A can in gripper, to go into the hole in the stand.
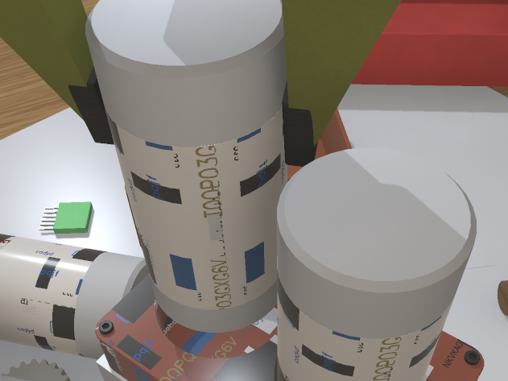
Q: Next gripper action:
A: It's lined up and straight, so push it straight in.
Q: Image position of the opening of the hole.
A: [221, 300]
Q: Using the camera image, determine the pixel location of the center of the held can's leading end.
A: [219, 279]
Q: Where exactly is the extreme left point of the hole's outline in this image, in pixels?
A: [155, 309]
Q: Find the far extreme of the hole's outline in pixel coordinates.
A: [215, 250]
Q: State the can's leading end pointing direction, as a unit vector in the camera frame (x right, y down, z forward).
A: [0.02, 0.63, 0.78]
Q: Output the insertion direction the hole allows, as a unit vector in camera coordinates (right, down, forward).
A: [0.02, 0.63, 0.78]
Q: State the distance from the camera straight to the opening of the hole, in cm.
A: 26.1 cm
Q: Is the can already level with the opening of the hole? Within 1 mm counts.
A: no
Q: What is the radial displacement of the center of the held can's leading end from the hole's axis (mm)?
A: 0.3 mm
